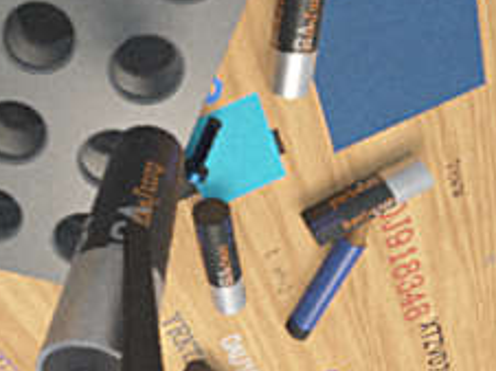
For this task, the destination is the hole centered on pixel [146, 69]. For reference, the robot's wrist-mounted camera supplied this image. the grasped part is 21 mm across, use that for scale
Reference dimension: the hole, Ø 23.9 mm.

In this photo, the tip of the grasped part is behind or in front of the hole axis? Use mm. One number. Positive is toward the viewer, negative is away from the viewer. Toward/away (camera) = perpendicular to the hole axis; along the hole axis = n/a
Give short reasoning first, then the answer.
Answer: Tip at [148, 154], hole at [146, 69]
Gap along the axis ≈ 32.3 mm
Pushed straight in, it lands at [144, 105]
Its miss has a component of 35.2 px away from the viewer
Scale that way ≈ 2.7 px/mm
Offset = 35.2 / 2.7 = 13.0 mm
Answer: -13.0
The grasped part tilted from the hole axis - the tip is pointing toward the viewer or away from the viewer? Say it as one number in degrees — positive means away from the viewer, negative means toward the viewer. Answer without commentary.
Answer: -4
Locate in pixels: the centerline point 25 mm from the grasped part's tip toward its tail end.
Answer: [133, 212]
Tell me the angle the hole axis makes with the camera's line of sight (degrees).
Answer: 23
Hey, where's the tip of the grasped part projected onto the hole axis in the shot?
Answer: [150, 113]
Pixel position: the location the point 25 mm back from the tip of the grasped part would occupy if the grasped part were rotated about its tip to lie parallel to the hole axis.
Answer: [153, 207]
